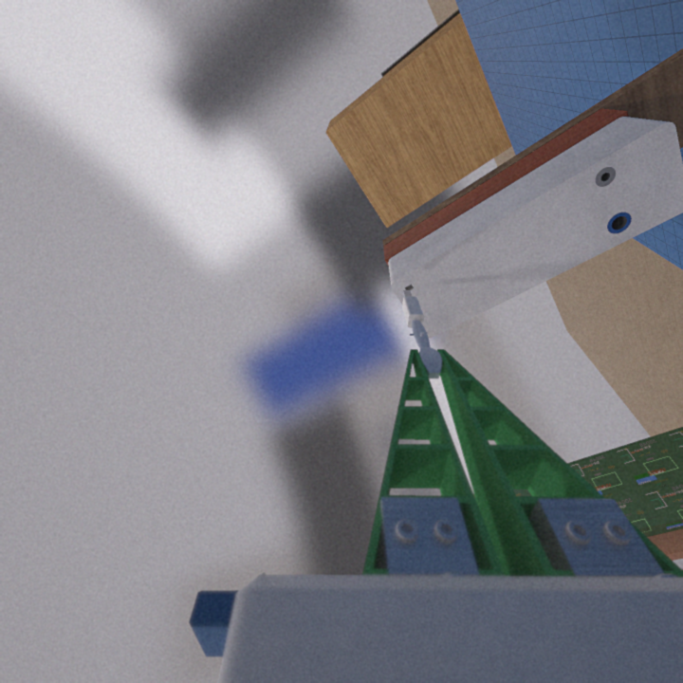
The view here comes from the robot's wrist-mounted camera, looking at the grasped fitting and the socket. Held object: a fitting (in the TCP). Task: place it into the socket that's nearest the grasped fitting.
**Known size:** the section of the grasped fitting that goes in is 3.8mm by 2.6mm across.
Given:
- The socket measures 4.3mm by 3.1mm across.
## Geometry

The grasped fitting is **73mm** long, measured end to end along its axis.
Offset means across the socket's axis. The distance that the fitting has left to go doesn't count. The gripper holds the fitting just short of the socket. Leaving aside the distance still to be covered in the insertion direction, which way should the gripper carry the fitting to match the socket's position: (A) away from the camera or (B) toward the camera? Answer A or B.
A

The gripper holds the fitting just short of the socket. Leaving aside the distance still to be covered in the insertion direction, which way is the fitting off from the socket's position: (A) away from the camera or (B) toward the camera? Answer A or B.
B

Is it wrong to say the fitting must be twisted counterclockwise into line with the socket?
No

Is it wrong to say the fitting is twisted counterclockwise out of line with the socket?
Yes

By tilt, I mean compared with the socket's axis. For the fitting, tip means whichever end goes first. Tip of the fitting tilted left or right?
Left

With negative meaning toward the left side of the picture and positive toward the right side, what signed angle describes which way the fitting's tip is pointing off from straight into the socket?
-3.4°

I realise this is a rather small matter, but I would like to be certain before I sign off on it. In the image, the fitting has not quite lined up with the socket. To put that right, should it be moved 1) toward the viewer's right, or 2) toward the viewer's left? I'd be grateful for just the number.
1

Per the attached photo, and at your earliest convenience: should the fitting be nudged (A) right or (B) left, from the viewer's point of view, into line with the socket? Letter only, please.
A

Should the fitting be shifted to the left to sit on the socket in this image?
No
